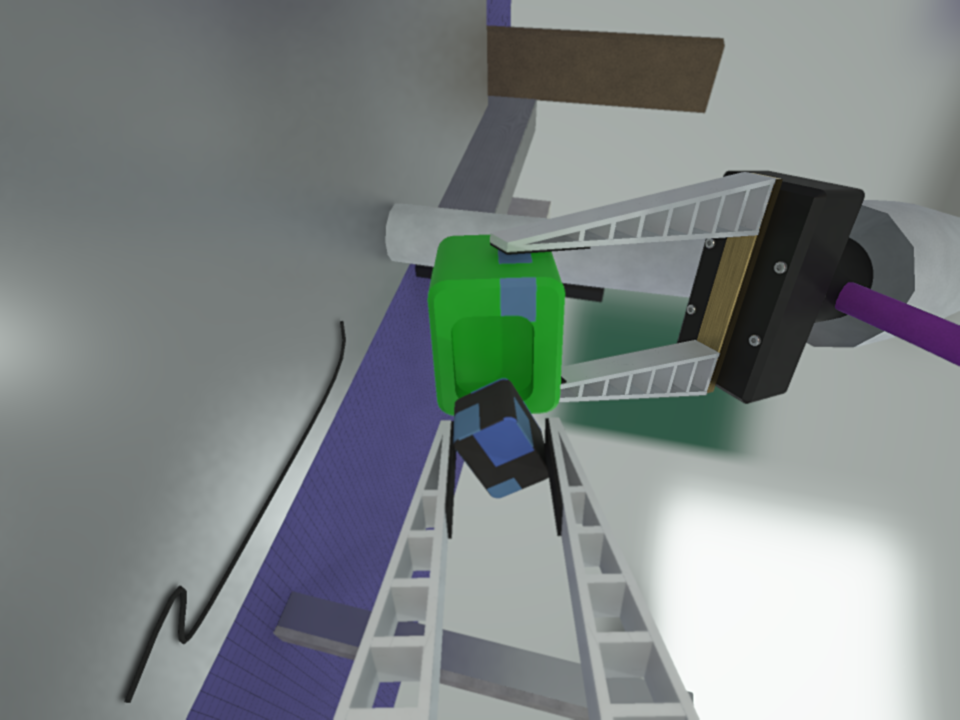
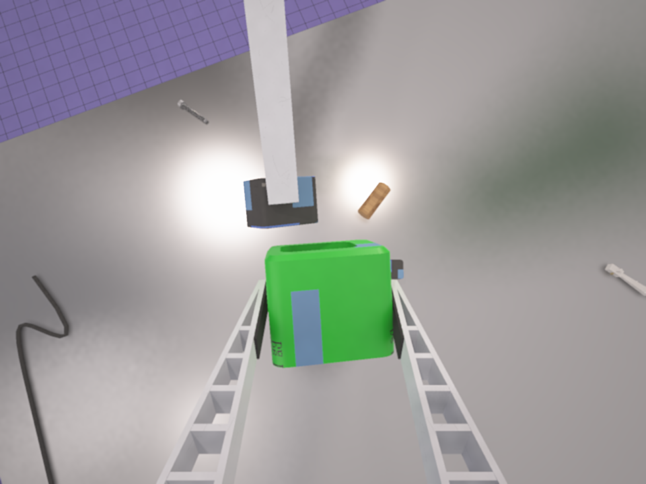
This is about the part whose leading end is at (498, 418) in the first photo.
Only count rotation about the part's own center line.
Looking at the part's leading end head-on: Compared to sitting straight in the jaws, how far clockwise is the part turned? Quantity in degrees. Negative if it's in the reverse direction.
+27

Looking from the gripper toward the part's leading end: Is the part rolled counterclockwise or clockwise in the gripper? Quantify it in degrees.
27° counterclockwise

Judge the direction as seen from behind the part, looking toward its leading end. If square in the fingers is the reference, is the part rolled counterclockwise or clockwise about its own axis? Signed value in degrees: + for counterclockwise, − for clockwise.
+27

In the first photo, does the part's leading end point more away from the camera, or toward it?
Away

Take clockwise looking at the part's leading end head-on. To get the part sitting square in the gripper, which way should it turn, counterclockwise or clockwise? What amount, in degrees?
27° counterclockwise
